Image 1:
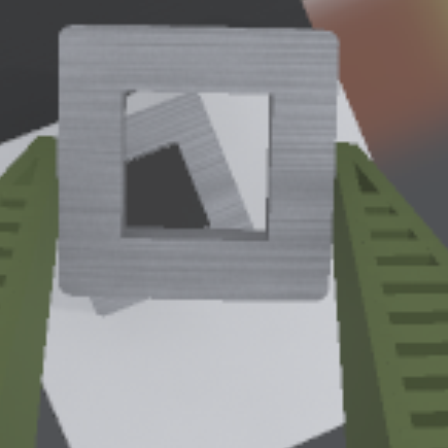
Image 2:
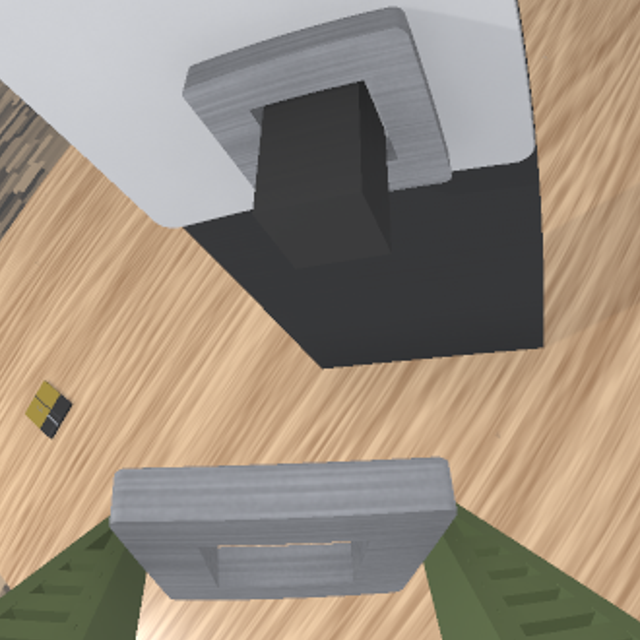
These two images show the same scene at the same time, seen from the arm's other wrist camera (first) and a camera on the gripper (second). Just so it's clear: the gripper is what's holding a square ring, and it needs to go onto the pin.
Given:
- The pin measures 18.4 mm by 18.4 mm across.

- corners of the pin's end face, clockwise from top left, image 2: x=252, y=214, x=361, y=191, x=391, y=253, x=295, y=269
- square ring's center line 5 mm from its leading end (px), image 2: x=284, y=554
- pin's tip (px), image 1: x=152, y=200
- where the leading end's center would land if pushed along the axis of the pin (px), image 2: x=297, y=249
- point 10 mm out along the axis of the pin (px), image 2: x=324, y=285
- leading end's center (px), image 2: x=283, y=522
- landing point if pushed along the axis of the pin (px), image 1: x=175, y=175
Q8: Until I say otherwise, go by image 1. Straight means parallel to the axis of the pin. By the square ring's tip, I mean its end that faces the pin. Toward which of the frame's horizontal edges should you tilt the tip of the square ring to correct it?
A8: Toward the bottom edge
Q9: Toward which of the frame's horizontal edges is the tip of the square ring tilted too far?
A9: Toward the top edge
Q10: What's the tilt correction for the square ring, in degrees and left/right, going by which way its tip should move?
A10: 5° left
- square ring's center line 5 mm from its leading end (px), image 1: x=196, y=164
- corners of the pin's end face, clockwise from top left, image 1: x=94, y=175, x=177, y=142, x=210, y=225, x=127, y=258
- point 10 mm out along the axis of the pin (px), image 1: x=155, y=198
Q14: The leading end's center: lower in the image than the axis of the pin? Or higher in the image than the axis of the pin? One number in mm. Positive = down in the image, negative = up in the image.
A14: -5.1
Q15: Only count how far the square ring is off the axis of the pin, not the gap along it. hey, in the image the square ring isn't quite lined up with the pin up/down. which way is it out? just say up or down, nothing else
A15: up
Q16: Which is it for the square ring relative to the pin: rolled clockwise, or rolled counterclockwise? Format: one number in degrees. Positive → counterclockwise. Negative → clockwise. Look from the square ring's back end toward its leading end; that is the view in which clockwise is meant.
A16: -23
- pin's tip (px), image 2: x=325, y=234
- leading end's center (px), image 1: x=196, y=159
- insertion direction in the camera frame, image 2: [0.05, -0.95, 0.30]
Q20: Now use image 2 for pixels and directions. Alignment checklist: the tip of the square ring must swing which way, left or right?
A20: right
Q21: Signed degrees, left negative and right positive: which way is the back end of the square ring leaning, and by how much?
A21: +5°
